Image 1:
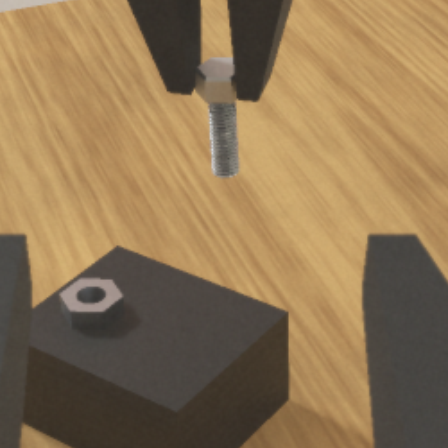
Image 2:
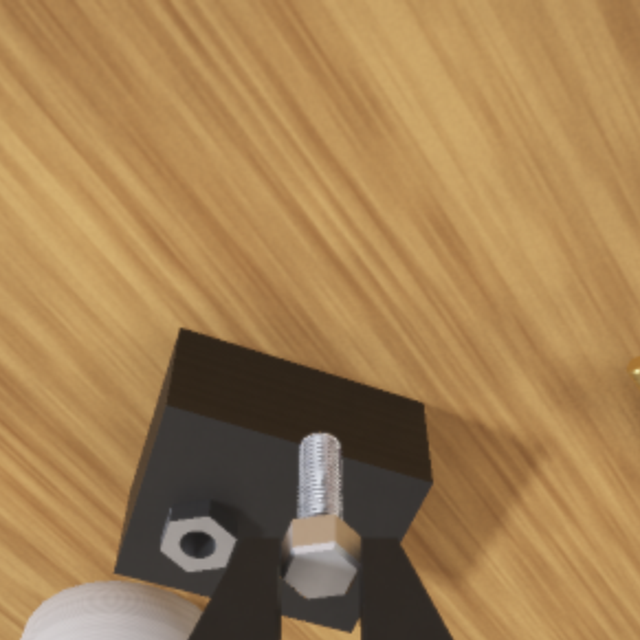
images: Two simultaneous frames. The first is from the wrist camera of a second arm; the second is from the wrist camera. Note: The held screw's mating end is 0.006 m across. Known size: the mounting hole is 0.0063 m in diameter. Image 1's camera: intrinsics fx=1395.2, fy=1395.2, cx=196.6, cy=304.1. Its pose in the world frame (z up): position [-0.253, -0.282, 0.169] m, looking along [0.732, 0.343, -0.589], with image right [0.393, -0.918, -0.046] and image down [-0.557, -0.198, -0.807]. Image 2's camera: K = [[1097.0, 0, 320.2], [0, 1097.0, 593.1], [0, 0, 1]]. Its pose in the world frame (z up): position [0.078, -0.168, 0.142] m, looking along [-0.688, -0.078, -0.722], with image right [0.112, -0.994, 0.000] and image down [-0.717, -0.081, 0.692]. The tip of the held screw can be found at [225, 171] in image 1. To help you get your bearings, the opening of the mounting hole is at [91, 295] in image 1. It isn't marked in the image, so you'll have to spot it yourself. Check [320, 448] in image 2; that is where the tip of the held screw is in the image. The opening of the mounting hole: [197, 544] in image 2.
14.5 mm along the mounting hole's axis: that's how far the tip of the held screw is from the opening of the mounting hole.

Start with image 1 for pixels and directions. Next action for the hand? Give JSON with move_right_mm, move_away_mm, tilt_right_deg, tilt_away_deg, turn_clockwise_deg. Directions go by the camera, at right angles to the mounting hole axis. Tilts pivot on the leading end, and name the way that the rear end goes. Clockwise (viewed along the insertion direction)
{"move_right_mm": -30.4, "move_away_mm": -21.8, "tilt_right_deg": 1, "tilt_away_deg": 2, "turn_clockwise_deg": 0}
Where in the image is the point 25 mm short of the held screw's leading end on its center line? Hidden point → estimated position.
[220, 68]
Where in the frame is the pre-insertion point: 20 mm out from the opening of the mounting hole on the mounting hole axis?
[82, 214]
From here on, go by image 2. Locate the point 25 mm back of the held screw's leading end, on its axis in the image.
[320, 572]
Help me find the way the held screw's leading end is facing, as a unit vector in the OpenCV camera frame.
[0.00, -0.72, 0.69]
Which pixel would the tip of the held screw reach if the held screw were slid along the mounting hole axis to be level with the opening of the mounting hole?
[320, 390]
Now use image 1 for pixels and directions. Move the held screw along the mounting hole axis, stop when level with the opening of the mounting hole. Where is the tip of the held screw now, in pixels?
[227, 228]
